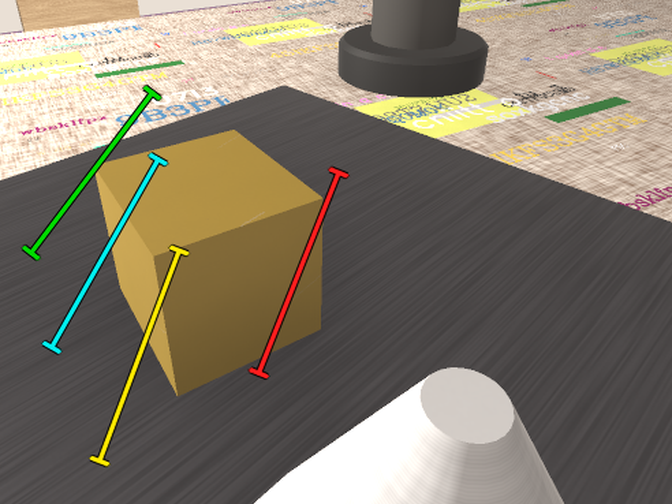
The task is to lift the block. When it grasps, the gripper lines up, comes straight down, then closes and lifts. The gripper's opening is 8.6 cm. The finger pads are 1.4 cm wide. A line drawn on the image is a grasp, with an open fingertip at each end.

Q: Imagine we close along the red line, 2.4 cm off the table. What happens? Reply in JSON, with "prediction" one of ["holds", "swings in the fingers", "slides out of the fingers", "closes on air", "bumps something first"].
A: {"prediction": "slides out of the fingers"}
